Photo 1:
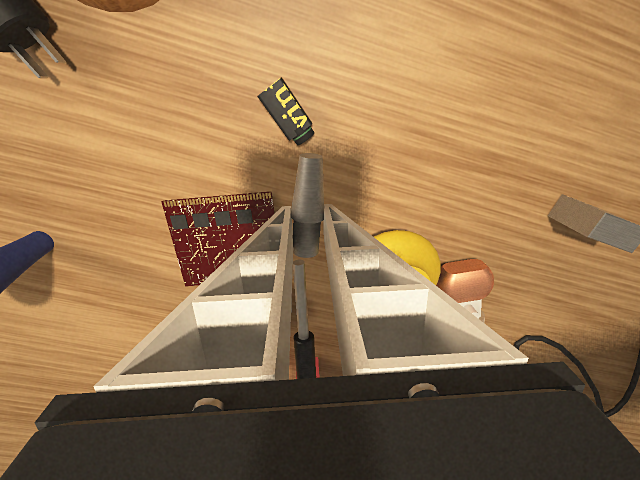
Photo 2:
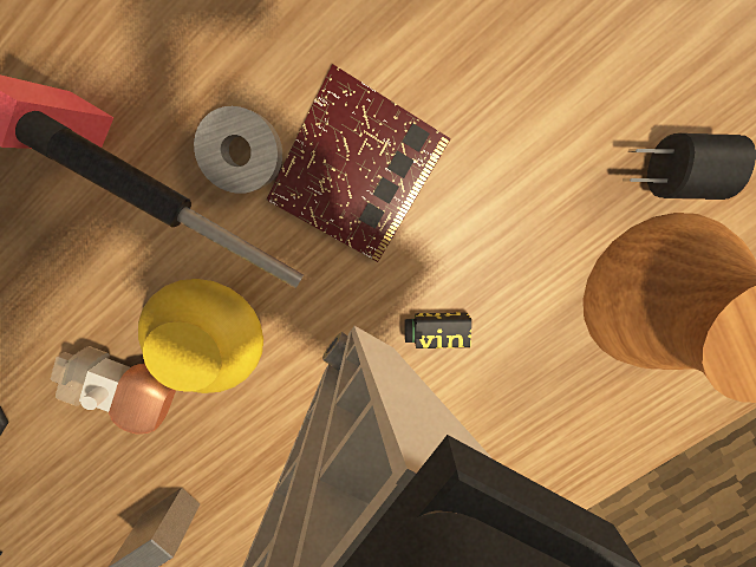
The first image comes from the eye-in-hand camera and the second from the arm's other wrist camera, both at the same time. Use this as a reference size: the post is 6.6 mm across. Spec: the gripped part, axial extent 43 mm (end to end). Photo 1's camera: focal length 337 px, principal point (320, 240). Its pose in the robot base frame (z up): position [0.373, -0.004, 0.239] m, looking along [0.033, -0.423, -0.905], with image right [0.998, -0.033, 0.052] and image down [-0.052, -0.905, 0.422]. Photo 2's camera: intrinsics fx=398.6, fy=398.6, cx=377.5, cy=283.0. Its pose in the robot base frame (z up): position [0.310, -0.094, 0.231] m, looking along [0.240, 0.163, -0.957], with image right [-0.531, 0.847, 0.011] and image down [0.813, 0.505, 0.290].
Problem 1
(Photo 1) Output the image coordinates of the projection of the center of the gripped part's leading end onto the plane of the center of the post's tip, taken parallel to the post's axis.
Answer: (307, 291)

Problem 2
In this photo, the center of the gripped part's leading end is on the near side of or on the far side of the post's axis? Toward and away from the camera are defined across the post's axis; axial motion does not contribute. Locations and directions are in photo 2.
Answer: near side

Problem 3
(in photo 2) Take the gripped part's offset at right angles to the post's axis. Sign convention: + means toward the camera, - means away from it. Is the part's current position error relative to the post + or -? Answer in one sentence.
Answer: The error is +.

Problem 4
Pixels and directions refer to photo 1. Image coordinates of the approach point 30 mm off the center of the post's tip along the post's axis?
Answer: (295, 211)

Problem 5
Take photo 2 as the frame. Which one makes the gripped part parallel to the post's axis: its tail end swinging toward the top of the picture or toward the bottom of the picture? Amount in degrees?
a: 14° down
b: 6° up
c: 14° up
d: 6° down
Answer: b

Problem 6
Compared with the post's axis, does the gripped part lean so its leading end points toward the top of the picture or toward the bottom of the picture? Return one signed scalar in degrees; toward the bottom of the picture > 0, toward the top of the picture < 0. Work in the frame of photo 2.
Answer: -6

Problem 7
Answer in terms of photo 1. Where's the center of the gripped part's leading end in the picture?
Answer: (305, 251)

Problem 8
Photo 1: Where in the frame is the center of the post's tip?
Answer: (298, 262)

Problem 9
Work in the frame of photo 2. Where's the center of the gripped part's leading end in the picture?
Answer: (331, 345)

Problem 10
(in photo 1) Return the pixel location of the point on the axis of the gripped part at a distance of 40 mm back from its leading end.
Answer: (310, 164)

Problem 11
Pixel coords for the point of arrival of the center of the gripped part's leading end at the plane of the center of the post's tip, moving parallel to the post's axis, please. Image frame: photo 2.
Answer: (278, 316)

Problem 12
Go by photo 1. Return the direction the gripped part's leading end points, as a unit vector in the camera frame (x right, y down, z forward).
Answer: [-0.07, 0.89, 0.45]

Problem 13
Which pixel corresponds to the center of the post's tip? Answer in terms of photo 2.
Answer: (299, 281)

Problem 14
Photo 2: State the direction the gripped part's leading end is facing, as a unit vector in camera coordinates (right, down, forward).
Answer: [-0.79, -0.60, -0.15]

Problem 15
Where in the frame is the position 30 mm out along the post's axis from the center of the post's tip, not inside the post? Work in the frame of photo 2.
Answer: (361, 317)

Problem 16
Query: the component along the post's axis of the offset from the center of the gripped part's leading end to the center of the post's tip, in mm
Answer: 21.2 mm

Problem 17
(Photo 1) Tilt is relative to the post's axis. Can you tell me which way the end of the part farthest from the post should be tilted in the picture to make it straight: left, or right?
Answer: Left

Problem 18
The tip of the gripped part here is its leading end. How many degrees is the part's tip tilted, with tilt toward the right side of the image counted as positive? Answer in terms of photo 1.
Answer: -6°
